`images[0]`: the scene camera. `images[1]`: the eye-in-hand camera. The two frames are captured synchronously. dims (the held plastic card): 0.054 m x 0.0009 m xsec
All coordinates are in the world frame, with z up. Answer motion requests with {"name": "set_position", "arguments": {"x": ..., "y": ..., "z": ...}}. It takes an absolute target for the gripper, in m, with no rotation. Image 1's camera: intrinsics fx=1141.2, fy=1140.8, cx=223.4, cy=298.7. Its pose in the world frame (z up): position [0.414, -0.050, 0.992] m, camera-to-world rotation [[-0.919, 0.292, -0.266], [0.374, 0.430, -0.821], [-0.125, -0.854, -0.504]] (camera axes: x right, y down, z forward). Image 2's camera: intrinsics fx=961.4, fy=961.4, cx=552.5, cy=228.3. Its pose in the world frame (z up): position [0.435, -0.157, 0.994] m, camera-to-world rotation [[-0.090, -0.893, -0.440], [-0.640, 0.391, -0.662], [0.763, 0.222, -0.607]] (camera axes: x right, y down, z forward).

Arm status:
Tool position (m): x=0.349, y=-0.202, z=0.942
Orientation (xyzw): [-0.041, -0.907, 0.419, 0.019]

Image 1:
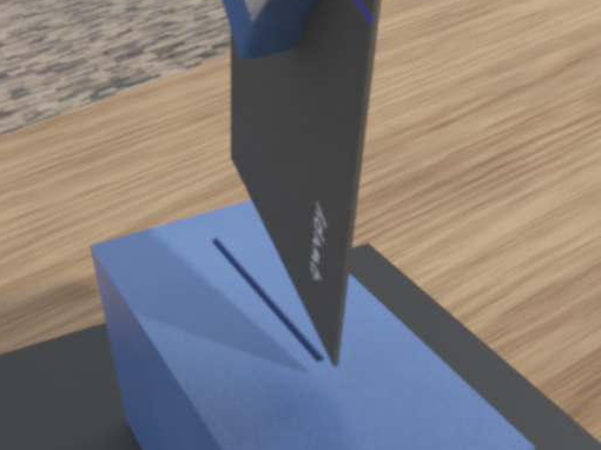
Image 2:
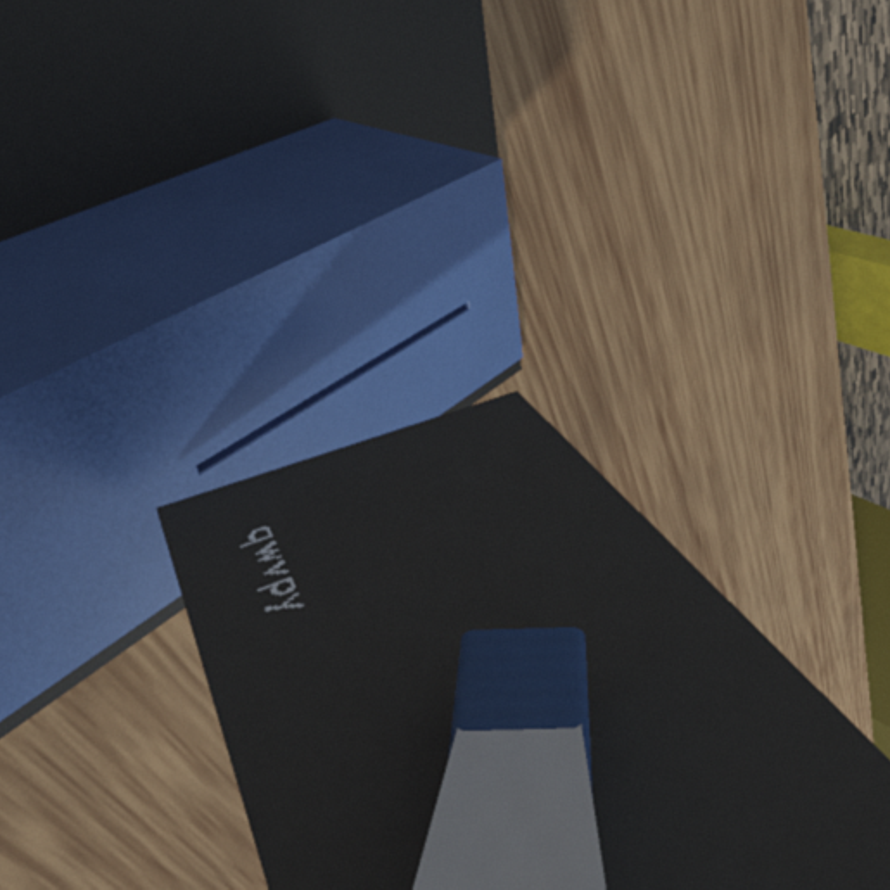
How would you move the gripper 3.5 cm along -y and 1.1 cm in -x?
{"name": "set_position", "arguments": {"x": 0.338, "y": -0.237, "z": 0.942}}
